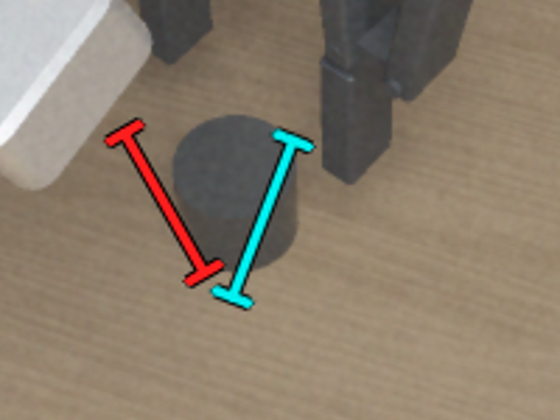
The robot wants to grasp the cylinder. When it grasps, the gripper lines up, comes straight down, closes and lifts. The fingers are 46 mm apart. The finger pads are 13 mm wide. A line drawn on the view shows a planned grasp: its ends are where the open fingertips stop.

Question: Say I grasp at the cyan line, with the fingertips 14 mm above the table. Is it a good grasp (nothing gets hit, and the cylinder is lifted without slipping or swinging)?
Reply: Yes.
